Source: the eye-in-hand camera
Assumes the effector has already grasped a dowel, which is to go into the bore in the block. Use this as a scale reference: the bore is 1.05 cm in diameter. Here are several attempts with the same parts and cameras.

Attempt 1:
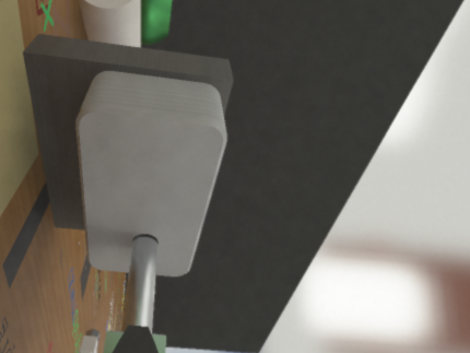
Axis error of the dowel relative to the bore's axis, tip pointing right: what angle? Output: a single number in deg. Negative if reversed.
0
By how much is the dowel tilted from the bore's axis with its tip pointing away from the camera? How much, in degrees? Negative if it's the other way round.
0
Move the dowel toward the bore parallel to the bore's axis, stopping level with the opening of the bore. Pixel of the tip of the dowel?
[145, 241]

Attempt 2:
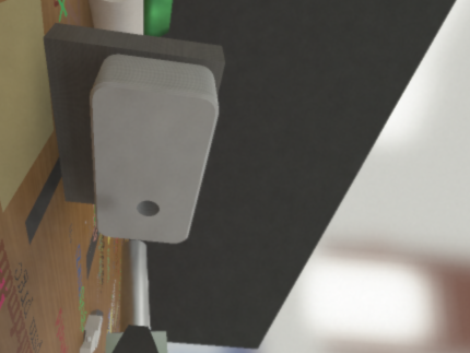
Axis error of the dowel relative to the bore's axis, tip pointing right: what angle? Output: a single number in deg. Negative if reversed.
-6
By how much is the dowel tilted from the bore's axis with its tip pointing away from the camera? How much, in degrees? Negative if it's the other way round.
3
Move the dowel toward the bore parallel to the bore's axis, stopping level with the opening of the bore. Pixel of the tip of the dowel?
[139, 206]

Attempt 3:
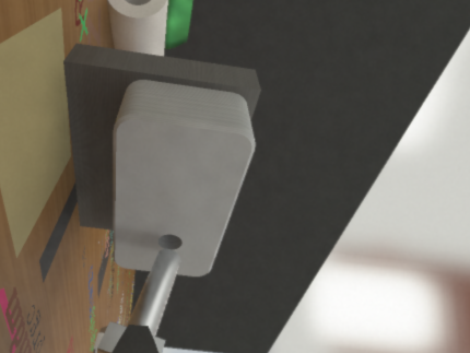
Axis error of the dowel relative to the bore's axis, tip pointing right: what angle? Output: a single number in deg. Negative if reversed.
13
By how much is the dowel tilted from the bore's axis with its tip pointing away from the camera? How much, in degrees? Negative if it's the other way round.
8
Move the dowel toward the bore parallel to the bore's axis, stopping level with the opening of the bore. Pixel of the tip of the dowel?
[170, 244]

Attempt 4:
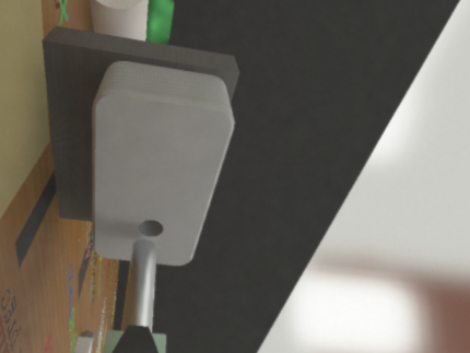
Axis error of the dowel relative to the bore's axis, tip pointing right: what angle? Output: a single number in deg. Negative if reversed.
0
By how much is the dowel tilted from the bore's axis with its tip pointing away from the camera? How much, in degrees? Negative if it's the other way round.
0
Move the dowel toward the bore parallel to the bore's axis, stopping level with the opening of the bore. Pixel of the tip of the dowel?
[146, 232]

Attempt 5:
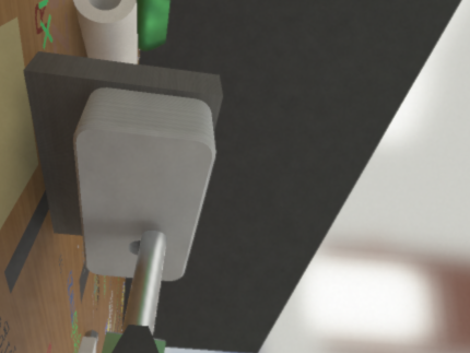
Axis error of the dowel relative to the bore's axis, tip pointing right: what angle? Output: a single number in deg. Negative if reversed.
5
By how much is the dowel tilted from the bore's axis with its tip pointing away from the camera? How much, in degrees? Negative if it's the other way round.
-8
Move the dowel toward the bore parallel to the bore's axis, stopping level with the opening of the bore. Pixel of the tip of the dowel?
[155, 229]

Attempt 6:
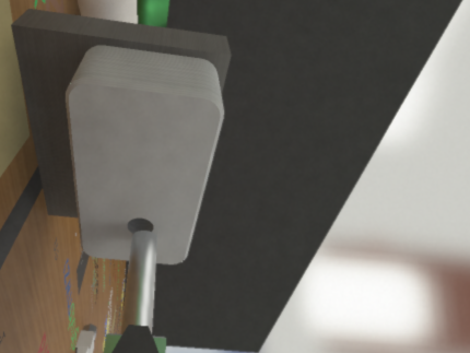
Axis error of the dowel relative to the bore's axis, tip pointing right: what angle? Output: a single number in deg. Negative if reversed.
-1
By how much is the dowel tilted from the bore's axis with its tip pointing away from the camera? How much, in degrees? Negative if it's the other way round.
-6
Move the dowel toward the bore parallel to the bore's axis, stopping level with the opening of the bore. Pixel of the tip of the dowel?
[145, 231]

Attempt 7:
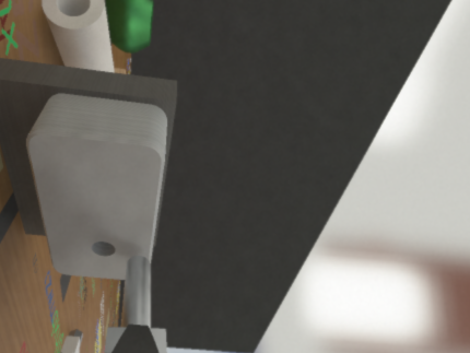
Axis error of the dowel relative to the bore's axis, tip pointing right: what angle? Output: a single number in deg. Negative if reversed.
-2
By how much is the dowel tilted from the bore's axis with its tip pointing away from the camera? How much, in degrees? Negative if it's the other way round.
16
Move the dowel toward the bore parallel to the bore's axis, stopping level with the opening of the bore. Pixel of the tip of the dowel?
[139, 251]

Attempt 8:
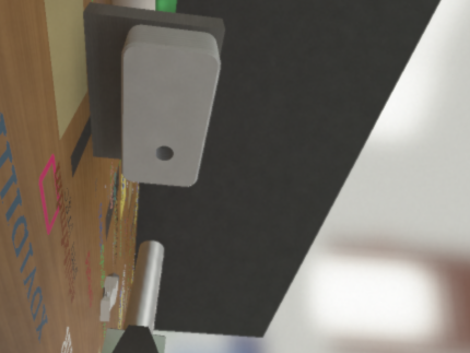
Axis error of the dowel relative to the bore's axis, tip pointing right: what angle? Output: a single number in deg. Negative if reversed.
4
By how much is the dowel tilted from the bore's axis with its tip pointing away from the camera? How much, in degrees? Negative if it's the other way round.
3
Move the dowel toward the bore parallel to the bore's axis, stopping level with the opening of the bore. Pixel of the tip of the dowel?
[160, 147]
